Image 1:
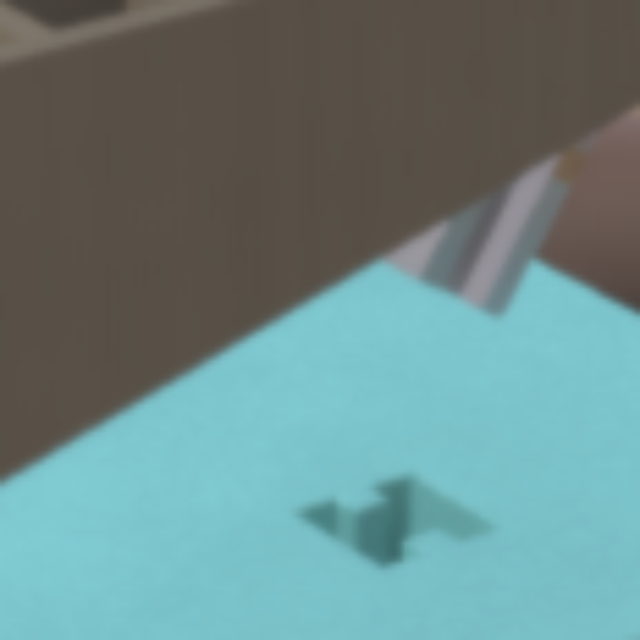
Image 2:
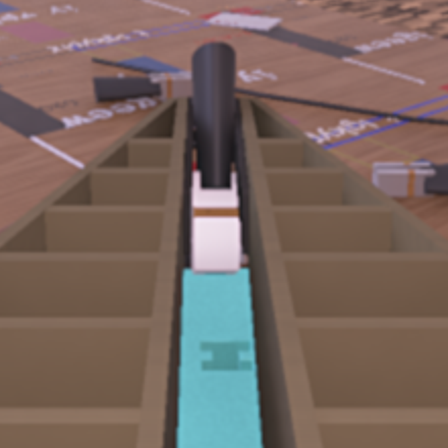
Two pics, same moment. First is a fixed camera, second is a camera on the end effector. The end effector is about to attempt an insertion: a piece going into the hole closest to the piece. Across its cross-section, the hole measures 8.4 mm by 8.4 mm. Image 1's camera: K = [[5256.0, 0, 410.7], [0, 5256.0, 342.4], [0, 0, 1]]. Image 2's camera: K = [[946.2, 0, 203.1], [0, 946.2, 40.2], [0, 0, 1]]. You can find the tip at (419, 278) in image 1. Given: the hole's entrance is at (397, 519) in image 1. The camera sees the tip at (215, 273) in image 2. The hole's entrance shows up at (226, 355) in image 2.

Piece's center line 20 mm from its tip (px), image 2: (214, 154)
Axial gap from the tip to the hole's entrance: 14 mm
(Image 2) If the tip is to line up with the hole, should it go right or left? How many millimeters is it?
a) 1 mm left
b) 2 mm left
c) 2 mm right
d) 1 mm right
c
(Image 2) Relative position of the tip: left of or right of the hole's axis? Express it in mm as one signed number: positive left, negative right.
2
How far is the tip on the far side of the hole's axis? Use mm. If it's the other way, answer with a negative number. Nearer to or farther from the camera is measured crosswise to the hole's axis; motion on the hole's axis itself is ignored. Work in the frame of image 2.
3
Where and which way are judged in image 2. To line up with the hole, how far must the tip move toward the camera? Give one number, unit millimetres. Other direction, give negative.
3
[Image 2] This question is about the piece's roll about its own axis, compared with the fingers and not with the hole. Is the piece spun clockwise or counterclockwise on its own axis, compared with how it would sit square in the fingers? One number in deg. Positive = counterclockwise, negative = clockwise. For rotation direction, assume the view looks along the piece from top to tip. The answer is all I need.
3
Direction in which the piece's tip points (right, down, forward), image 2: [0.01, 0.95, -0.32]
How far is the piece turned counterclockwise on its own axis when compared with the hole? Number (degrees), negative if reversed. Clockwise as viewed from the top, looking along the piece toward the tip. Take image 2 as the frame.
2
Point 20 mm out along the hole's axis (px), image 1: (401, 196)
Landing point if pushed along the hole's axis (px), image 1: (415, 495)
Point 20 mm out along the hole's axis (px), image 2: (227, 246)
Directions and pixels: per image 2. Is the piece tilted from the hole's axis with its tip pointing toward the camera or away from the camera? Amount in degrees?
34 deg toward
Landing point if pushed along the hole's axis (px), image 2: (215, 346)
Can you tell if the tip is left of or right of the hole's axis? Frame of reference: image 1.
Right
